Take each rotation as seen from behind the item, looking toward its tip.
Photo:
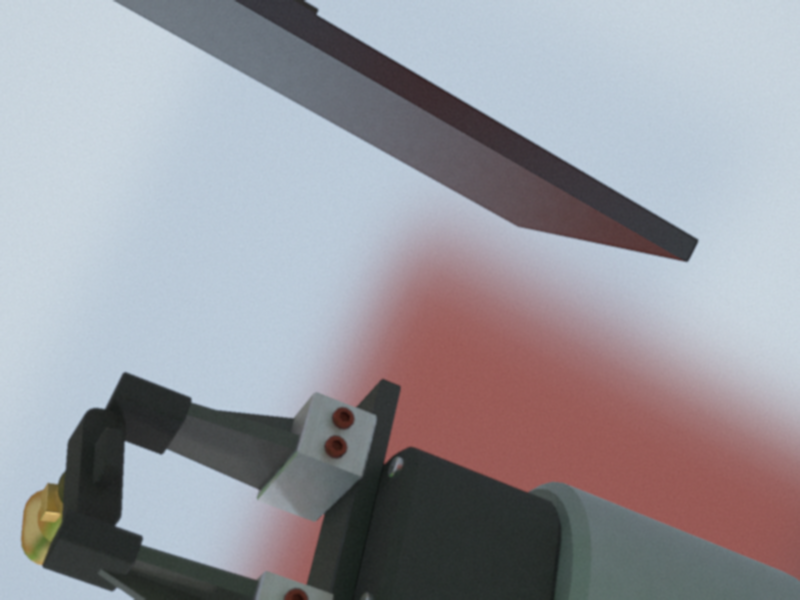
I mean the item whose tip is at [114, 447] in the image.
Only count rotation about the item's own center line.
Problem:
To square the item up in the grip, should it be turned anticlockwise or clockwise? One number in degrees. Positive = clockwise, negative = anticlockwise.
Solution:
-16
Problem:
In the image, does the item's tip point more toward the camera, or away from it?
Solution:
Toward
